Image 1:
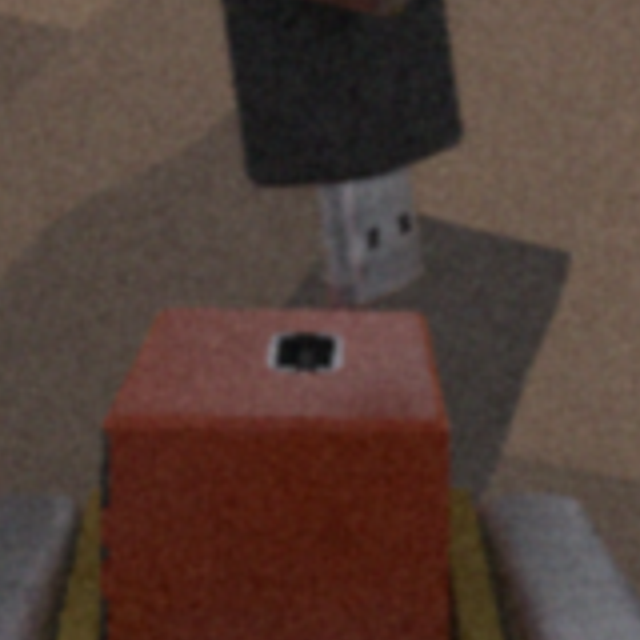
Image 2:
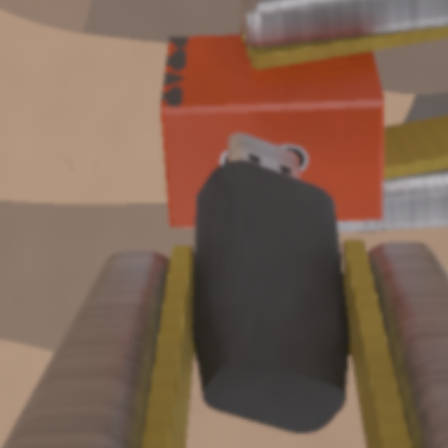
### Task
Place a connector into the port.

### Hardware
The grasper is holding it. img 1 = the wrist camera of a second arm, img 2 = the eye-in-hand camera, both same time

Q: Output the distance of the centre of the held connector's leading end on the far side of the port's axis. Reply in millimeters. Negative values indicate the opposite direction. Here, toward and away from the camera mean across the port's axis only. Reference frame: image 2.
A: -3.9

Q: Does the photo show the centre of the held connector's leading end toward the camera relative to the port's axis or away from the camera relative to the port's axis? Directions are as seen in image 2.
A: Toward

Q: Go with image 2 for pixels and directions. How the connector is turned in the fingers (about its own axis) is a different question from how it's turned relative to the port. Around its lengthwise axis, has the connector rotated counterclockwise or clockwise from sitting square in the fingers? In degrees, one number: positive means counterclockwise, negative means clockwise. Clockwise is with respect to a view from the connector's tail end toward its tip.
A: -29

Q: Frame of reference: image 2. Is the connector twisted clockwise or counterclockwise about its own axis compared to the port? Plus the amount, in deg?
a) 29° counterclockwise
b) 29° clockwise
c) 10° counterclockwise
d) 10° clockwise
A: b

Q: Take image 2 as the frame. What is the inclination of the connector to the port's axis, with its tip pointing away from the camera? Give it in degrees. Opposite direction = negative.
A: -9

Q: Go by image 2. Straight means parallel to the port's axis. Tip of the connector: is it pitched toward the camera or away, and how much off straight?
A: Toward, 9°
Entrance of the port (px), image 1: [305, 351]
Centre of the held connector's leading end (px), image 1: [377, 292]
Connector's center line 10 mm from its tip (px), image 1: [351, 109]
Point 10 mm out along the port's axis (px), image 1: [306, 167]
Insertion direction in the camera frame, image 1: [-0.01, 1.00, -0.02]
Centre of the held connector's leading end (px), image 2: [263, 149]
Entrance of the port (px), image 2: [264, 160]
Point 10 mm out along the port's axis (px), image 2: [266, 220]
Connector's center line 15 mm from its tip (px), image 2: [268, 264]
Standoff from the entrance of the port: 3.3 mm
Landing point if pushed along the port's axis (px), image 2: [262, 131]
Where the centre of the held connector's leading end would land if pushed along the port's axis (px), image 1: [377, 352]

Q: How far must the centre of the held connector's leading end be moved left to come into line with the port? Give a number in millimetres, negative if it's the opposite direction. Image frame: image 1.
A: 3.9

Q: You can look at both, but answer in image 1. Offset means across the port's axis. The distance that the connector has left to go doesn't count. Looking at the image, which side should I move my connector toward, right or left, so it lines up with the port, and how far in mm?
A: Left, 3.9 mm
